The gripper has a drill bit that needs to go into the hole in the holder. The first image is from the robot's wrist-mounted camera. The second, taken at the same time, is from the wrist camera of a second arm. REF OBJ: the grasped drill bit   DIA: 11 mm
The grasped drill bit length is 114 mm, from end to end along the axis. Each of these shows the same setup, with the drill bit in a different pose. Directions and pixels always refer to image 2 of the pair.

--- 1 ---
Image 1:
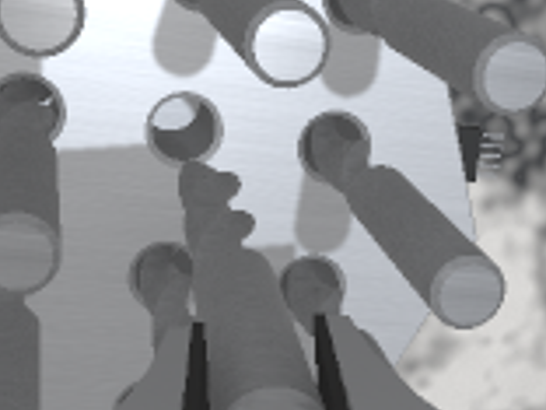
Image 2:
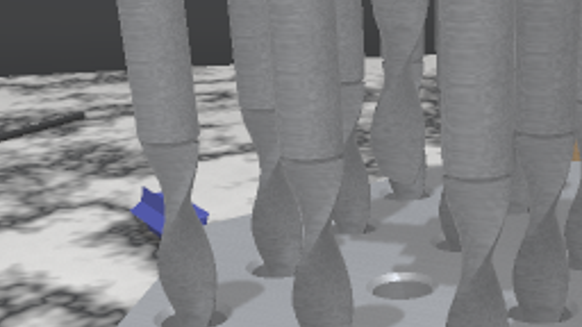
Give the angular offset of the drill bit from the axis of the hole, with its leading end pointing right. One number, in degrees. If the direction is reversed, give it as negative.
-3

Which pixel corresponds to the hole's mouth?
(402, 285)

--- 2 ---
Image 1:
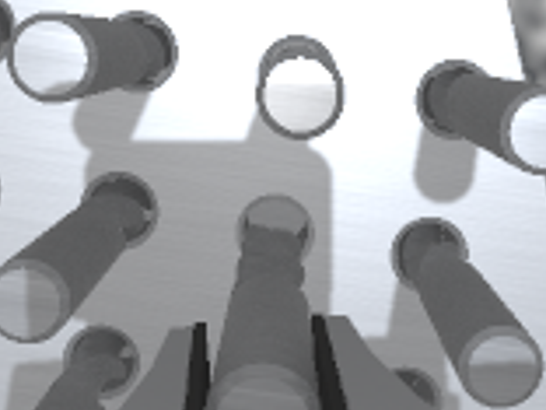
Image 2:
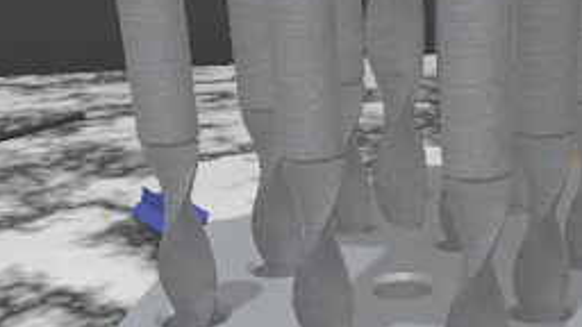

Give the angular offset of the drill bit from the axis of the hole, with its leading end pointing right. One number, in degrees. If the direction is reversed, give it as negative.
1

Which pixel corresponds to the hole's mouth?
(402, 285)
